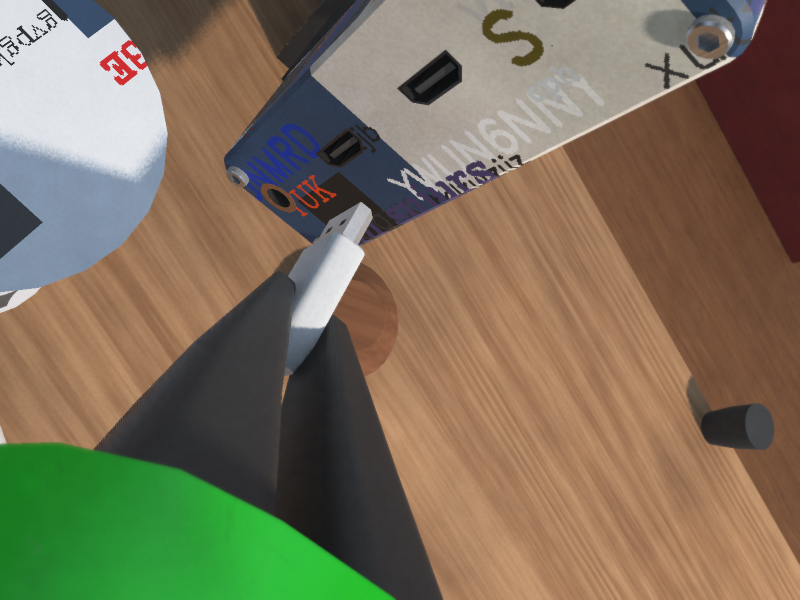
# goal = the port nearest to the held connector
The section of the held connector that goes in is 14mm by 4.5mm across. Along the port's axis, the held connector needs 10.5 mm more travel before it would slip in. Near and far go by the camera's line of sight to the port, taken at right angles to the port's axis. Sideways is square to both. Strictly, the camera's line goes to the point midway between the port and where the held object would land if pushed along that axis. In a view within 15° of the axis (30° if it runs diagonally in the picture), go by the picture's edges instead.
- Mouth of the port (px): (341,150)
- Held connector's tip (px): (353,217)
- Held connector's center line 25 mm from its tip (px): (297,314)
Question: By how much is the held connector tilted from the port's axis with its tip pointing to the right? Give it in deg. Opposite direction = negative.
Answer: -3
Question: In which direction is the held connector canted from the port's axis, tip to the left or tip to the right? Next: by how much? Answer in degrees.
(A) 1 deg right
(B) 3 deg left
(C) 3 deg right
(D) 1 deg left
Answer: B
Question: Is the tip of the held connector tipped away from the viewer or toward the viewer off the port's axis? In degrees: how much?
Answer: 0 deg
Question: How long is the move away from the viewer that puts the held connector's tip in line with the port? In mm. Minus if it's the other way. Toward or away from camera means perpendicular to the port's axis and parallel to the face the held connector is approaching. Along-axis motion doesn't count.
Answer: -2
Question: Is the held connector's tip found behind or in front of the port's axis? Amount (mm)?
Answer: Behind, 2 mm
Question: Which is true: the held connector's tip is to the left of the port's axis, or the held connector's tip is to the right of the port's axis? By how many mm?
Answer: Right, 10 mm
